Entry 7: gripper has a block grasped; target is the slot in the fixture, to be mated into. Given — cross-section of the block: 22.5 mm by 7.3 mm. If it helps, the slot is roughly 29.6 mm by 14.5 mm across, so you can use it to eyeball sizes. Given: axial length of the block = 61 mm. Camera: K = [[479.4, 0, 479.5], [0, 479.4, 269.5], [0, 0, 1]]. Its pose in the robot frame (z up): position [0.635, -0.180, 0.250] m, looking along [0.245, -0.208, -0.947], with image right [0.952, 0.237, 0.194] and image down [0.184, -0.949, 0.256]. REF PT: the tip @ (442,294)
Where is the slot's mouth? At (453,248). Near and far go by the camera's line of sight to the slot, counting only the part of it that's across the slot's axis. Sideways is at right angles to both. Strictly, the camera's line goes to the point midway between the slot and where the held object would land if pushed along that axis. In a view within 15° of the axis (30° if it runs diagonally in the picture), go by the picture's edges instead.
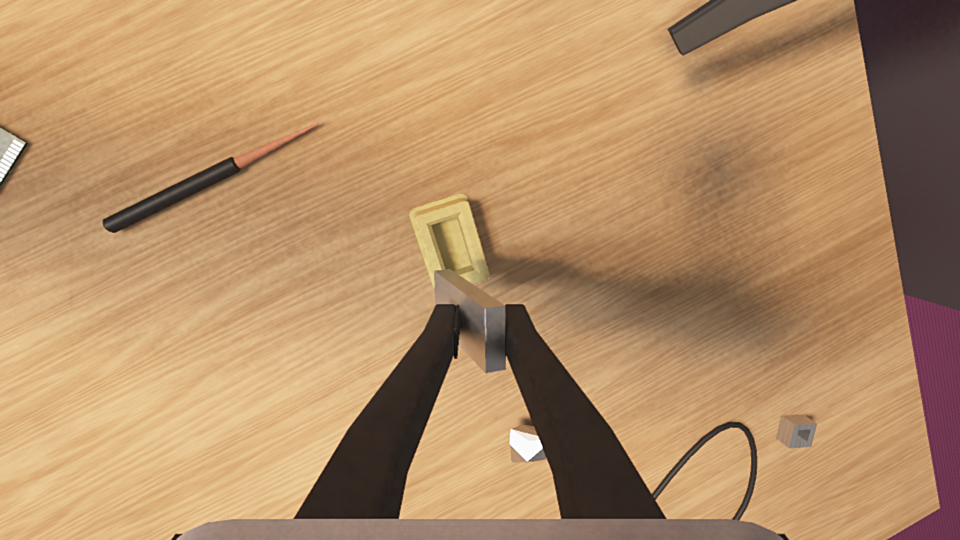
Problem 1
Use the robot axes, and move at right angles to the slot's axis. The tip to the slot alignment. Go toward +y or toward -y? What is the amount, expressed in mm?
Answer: 14.8 mm +y
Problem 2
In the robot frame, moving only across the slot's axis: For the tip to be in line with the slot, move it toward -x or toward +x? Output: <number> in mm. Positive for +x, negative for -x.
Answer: 6.7
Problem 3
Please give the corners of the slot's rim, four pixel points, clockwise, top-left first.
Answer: (431,225), (459,216), (475,271), (448,279)
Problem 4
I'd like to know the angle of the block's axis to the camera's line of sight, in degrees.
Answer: 22.2
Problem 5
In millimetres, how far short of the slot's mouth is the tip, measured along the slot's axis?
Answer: Can't tell exactly when looking along the axis: roughly 20 to 46 mm. A look from the side would help.
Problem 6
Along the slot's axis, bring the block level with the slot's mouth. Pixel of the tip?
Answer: (434,274)
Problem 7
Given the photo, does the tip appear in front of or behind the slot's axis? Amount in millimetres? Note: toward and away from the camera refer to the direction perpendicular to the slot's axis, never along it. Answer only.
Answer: 7.2 mm behind
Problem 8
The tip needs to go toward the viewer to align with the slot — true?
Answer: Yes
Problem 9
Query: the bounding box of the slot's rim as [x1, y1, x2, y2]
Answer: [431, 216, 475, 279]
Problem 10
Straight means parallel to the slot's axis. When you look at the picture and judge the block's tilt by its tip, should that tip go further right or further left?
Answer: The tip should go further right.
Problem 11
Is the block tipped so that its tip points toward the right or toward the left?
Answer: Its tip points toward the left.
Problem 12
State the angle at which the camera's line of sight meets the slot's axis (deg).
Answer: 14.9
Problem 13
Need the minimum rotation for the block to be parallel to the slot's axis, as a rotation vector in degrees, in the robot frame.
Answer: [5, -9, 0]
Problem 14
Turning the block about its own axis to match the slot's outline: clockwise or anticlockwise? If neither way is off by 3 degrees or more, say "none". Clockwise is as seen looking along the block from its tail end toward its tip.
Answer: Anticlockwise
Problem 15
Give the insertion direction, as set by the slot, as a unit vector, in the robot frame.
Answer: [0.00, 0.00, -1.00]
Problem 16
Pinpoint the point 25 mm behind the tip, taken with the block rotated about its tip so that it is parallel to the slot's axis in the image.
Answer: (450,313)
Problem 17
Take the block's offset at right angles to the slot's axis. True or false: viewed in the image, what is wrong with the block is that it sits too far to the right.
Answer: False
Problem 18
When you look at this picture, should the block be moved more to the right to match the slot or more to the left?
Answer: right
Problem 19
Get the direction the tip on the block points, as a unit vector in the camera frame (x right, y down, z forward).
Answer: [-0.36, -0.20, 0.91]
